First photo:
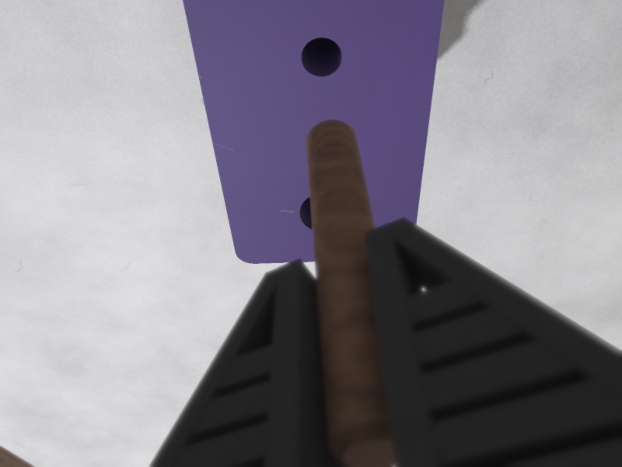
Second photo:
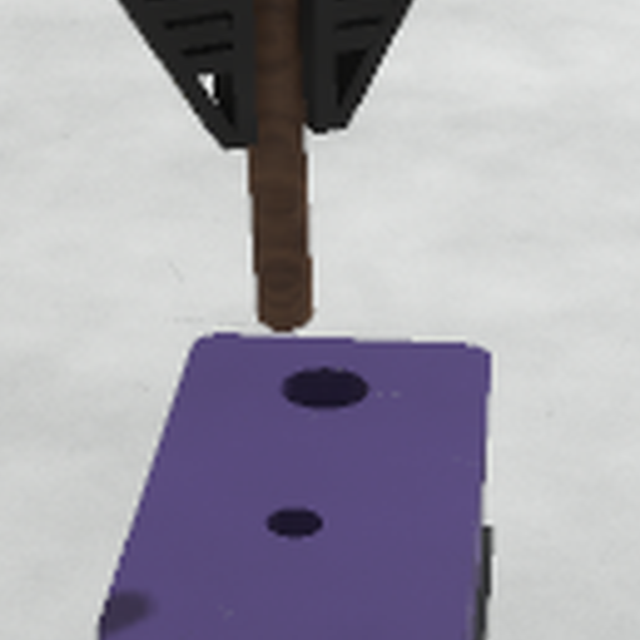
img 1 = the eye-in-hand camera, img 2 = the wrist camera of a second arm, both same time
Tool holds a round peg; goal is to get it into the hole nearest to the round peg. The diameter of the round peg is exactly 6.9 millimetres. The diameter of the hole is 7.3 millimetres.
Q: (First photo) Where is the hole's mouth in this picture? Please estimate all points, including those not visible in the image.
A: (321, 57)
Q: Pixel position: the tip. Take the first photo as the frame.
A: (330, 138)
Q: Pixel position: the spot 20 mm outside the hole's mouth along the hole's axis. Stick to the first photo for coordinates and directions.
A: (323, 116)
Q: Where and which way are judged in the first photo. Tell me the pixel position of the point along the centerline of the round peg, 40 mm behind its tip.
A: (369, 410)
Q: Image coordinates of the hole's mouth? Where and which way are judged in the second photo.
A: (294, 522)
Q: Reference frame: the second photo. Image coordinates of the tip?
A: (285, 322)
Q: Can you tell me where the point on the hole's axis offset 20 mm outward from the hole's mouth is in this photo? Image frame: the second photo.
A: (295, 383)
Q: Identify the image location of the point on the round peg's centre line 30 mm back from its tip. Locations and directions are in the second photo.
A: (272, 86)
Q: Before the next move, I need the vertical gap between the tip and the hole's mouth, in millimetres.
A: 29.3 mm
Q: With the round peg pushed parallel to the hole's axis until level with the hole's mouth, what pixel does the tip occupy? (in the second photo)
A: (285, 530)
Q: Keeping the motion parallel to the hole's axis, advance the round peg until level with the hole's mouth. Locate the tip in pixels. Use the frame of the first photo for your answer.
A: (326, 45)
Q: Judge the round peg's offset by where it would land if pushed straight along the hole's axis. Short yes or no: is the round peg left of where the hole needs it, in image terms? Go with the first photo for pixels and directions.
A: No
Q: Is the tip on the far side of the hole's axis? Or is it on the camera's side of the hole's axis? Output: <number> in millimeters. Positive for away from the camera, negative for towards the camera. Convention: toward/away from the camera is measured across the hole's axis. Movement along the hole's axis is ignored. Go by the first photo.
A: -2.1
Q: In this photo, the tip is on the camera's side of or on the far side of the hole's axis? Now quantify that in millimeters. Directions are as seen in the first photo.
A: Camera's side, 2.1 mm
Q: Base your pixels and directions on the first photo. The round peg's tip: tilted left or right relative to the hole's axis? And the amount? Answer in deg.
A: Left, 2.9°
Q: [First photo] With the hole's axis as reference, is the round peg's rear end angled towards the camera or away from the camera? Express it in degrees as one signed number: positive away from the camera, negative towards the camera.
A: -1.1
